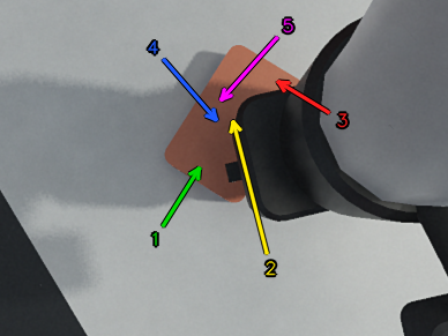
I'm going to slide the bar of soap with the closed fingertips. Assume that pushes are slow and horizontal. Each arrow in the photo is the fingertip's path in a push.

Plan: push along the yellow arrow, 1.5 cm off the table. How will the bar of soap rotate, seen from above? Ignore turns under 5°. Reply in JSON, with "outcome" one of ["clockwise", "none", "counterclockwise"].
{"outcome": "clockwise"}
